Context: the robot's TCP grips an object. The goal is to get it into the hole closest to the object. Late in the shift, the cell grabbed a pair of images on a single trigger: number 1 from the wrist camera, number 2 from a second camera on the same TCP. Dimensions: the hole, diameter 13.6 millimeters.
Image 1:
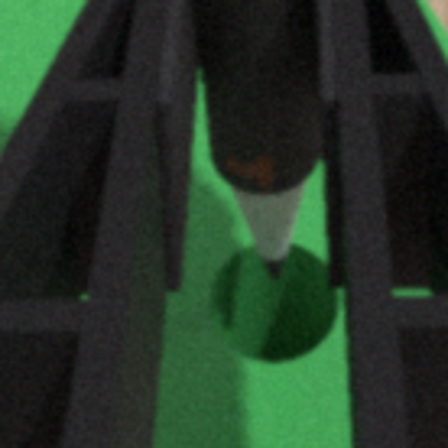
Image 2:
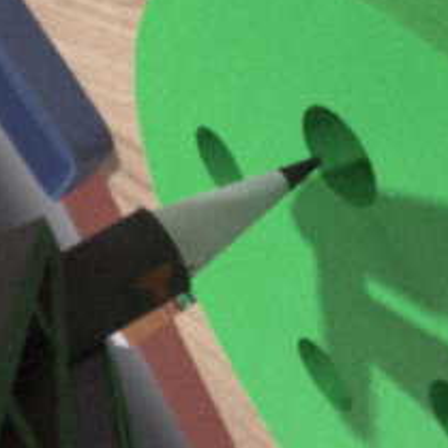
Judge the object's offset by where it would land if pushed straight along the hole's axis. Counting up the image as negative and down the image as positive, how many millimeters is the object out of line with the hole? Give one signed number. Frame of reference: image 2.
-1 mm

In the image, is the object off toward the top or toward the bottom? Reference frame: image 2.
Top

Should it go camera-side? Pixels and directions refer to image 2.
Yes.
